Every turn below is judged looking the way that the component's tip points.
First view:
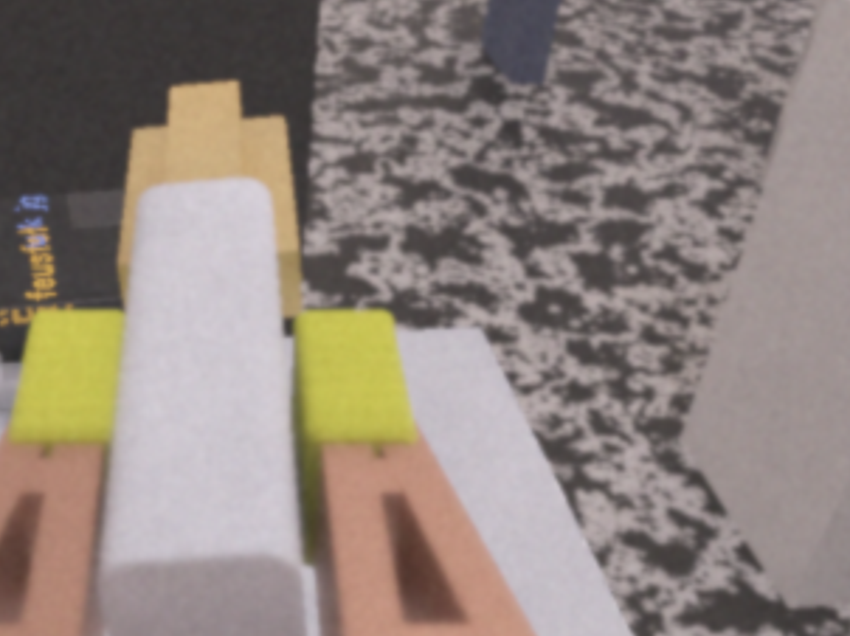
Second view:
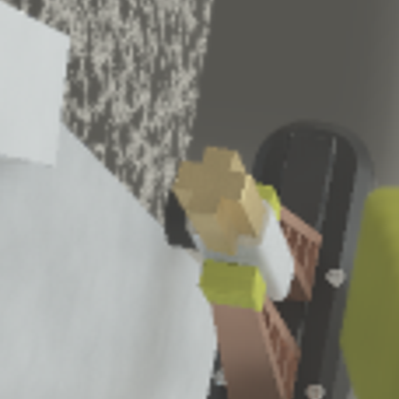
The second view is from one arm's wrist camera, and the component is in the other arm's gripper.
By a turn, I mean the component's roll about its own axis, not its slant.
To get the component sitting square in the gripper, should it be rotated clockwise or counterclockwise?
clockwise

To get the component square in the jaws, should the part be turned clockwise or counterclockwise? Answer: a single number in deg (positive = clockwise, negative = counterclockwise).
6

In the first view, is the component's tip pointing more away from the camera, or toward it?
away
